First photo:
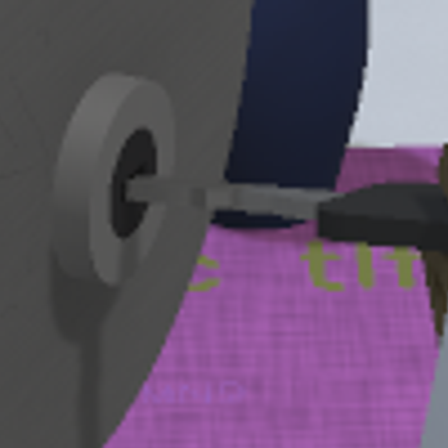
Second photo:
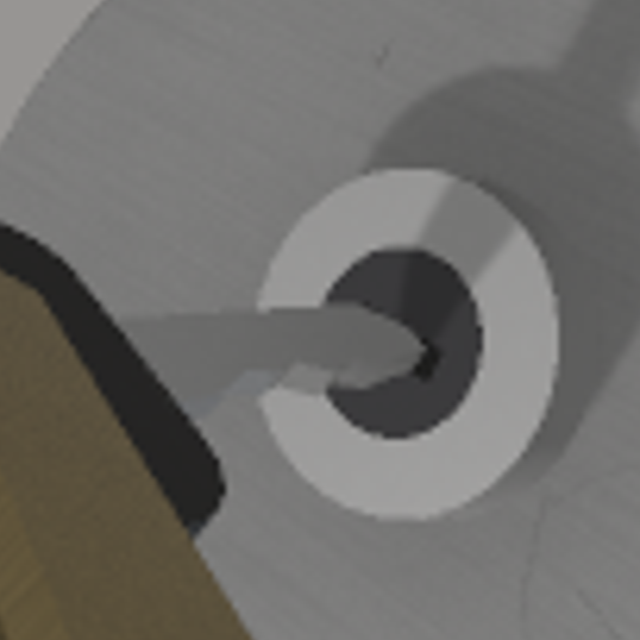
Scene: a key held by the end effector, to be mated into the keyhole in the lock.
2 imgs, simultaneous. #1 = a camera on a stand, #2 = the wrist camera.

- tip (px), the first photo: (130, 188)
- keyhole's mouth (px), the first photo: (132, 182)
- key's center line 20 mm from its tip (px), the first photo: (290, 203)
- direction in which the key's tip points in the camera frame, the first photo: [-0.90, 0.00, 0.43]
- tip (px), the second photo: (407, 349)
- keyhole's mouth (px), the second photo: (395, 342)
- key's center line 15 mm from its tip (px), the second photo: (257, 362)
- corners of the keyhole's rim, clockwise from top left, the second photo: (363, 302), (444, 351), (429, 383), (348, 333)
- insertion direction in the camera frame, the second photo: [0.77, 0.09, 0.63]
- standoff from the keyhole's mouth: 0.3 mm
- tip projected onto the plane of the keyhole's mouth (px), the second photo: (410, 350)
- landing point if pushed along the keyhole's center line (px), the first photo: (128, 188)
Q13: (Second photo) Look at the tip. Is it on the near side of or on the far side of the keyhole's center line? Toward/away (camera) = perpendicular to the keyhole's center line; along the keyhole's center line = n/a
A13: near side
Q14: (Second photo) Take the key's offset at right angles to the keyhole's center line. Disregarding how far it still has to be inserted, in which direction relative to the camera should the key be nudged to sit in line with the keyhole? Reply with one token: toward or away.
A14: away
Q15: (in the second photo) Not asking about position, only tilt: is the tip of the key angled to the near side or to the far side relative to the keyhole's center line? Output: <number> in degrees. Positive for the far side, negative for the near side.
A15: -2
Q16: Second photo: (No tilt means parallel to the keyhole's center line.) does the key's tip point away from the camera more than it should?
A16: no
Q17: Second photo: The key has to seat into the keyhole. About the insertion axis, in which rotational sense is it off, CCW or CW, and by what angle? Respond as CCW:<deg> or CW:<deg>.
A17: CW:17
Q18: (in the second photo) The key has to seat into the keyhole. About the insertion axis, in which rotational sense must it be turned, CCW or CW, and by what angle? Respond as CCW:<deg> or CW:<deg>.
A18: CCW:17
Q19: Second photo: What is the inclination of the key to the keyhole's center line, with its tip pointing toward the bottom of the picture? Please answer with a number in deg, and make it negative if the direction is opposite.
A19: -7
